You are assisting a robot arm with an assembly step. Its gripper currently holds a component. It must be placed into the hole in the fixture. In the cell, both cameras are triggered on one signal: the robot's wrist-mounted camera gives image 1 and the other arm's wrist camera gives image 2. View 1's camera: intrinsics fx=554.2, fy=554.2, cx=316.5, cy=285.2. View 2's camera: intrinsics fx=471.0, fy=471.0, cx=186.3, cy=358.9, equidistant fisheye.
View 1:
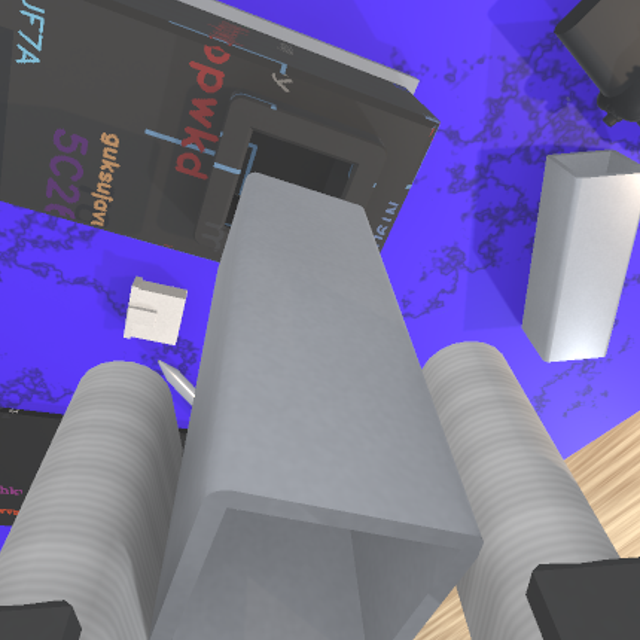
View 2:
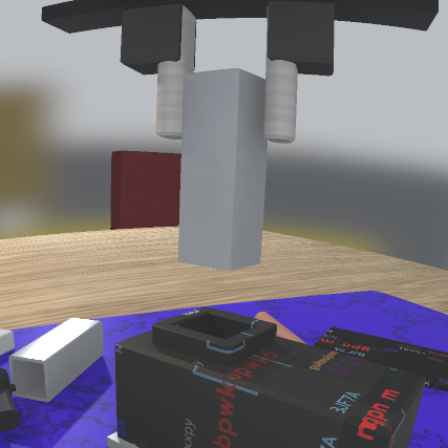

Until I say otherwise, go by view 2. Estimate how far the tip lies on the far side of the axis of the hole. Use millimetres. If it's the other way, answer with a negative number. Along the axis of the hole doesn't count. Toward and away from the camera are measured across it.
0.0
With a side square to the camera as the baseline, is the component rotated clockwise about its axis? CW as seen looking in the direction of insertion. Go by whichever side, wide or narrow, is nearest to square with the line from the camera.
Yes
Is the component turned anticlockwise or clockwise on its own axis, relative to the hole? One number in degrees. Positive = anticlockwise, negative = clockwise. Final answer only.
0
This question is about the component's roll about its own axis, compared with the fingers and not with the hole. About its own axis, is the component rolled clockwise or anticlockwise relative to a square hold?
Clockwise
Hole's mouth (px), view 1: (287, 197)
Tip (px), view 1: (289, 243)
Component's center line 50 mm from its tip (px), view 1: (302, 489)
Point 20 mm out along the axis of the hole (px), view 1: (289, 241)
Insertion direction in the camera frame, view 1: [-0.06, -0.51, 0.86]
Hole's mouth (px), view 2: (216, 323)
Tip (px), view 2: (219, 262)
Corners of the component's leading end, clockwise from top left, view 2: (176, 261), (212, 255), (262, 263), (228, 271)
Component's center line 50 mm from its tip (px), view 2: (226, 107)
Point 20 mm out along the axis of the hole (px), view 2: (219, 264)
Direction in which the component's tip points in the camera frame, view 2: [-0.03, 0.93, 0.37]
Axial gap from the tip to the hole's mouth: 20.8 mm
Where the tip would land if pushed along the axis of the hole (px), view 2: (216, 323)
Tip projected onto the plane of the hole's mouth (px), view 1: (287, 197)
